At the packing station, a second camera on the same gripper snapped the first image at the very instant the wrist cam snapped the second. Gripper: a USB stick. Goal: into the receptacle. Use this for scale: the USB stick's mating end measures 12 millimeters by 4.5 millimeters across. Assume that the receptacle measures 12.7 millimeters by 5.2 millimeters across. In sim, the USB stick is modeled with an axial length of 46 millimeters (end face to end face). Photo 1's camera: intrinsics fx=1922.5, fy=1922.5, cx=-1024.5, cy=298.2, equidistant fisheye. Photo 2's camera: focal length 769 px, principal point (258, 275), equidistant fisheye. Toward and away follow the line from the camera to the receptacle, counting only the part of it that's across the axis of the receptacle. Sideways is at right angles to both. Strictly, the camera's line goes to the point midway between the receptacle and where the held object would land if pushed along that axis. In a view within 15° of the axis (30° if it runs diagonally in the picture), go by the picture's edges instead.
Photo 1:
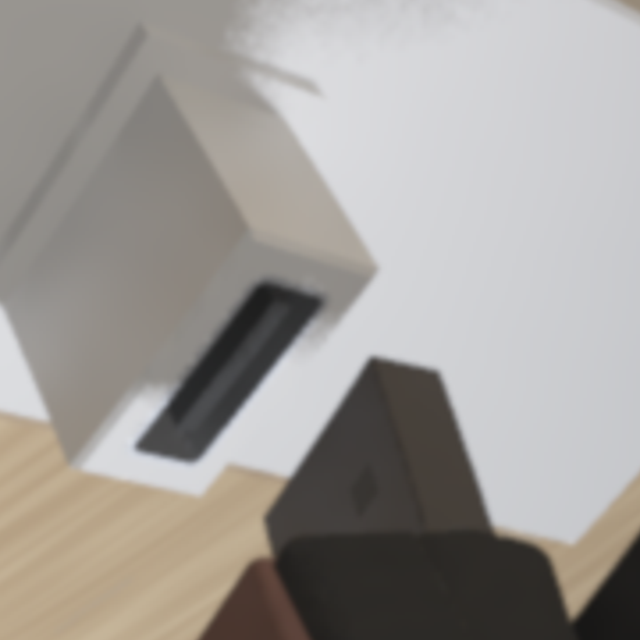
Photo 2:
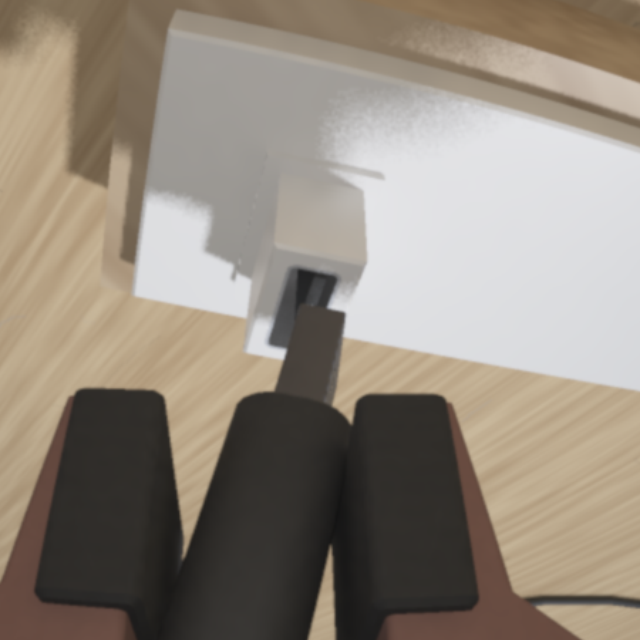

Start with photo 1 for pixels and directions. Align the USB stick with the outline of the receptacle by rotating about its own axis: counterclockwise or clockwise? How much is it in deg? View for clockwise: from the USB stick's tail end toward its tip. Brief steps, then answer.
Across its tip, its midline runs from (313, 437) to (384, 451)
Matched to the receptacle, that would run from (317, 431) to (380, 457)
So it's rolled about 11° counterclockwise
Final answer: 11 degrees clockwise

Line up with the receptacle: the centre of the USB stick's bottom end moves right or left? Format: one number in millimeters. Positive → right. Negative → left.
-4.1

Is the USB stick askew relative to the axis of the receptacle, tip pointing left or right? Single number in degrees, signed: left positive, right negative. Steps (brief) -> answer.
Tip at (349, 444)
10 mm back along its center line: (394, 606)
If it were straight, that would be at (426, 603)
The difference has a component of 30.9 px left
At about 20.9 px/mm, that's 30.9 / 20.9 = 1.5 mm
Its tail end leans asin(1.5 / 10) = 9° that way, so its tip points right
Final answer: -9

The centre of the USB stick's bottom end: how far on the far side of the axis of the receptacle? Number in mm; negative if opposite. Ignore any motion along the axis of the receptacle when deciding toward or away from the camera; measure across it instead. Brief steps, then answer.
Photo 1: tip at (349, 444), receptacle at (227, 376)
Photo 2: tip at (319, 346), receptacle at (301, 312)
Let g be the gap along the axis, d the offset away from photo 1's camera, and s the offset to the right in photo 1
s ≈ 4.1 mm
In photo 1 it looks 6.0 mm out along the axis: 0.8 g + 0.6 d - 0.01 s = 6.0
In photo 2 it looks 2.0 mm across the axis (right is positive): 0.72 d + 0.69 s = 2.0
Solving: g = 8.4 mm, d = -1.2 mm
Final answer: -1.2

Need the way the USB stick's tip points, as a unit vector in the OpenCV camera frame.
[0.25, -0.68, 0.69]

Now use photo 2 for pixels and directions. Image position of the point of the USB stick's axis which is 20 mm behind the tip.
(272, 521)

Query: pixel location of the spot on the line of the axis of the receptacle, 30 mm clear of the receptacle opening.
(288, 557)

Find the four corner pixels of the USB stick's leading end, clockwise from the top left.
(300, 301), (347, 309), (337, 387), (295, 378)

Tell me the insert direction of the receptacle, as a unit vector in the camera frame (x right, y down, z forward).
[0.07, -0.67, 0.73]

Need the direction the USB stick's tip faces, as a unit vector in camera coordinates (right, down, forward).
[0.25, -0.68, 0.69]

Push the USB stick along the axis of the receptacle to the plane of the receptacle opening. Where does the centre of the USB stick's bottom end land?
(321, 288)

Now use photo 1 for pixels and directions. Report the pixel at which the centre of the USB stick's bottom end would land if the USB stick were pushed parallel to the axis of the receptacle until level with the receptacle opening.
(286, 324)
